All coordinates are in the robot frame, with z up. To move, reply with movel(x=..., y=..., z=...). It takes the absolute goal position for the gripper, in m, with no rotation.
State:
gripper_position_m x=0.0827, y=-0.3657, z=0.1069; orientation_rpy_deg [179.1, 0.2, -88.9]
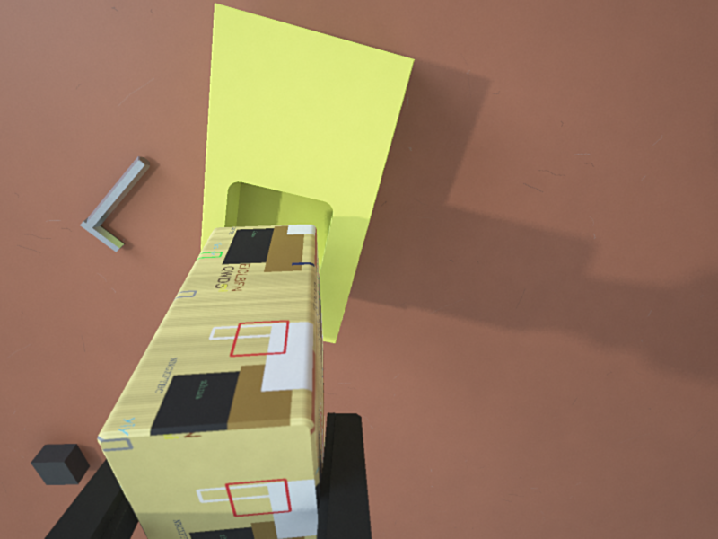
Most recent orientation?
[179.1, 0.2, -88.9]
